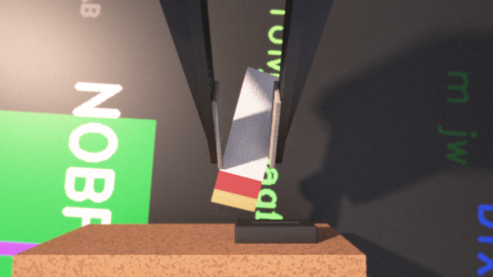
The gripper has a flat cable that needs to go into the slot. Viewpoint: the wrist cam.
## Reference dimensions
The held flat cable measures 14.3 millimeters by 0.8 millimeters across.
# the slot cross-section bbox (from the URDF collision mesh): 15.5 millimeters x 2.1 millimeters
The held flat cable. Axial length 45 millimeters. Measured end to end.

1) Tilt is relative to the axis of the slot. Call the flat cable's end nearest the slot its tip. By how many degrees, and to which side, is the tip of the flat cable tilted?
15° to the left
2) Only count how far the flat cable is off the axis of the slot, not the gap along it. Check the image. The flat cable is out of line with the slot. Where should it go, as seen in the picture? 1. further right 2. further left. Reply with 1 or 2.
1
